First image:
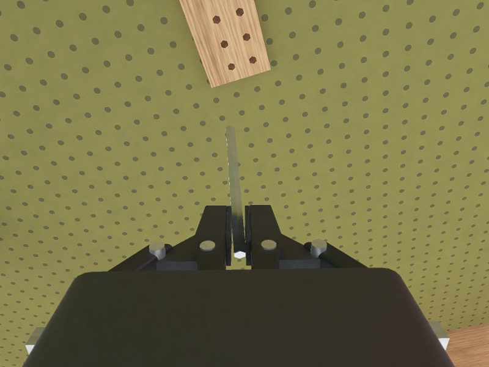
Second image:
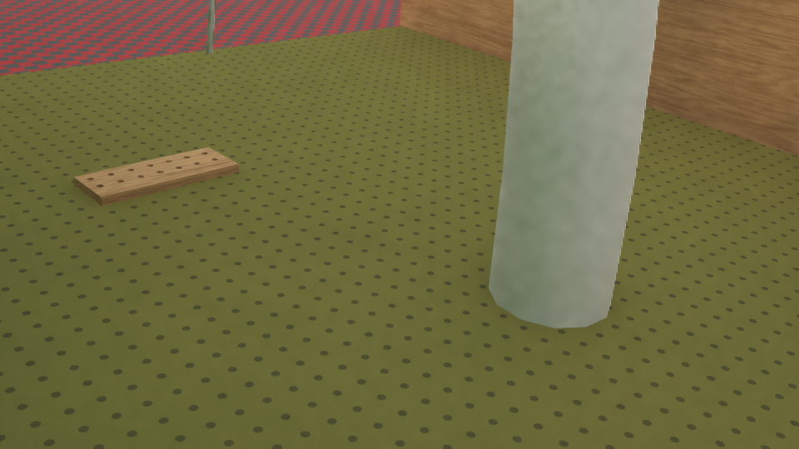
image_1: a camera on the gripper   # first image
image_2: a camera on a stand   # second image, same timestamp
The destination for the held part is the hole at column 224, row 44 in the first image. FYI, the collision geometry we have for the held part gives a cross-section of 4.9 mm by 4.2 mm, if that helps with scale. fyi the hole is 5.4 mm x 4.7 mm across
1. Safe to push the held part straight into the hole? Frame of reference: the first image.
Not yet. Tilt the held part's tail end 4 degrees closer to the camera, pivoting on its leading end. Roll it 16 degrees counterclockwise, as seen from its tail end. Move the held part 0.0024 m right and 0.0110 m closer to the camera. Then slide it straight in.

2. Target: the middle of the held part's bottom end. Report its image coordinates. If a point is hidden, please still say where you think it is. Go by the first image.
(230, 128)

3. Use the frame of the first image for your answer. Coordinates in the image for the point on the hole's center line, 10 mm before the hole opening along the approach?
(225, 49)

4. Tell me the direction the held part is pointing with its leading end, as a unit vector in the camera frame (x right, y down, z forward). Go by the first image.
[-0.07, -0.69, 0.72]

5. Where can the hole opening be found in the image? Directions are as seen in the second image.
(197, 163)

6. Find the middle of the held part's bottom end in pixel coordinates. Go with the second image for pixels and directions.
(209, 53)

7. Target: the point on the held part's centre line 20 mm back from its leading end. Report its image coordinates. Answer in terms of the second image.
(210, 26)

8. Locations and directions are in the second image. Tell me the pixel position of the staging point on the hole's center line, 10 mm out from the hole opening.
(196, 151)

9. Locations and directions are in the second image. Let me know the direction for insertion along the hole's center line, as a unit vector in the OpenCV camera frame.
[-0.08, 0.90, 0.43]

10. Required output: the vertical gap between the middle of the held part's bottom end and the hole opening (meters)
0.0872

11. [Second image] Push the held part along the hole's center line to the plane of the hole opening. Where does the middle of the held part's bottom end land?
(211, 162)

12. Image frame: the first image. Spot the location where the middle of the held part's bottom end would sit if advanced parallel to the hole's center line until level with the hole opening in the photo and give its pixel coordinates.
(222, 60)

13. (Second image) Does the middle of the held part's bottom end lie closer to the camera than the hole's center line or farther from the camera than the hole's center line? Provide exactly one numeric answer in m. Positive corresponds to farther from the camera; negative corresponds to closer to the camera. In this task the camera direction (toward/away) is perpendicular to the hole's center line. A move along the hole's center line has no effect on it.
0.0016
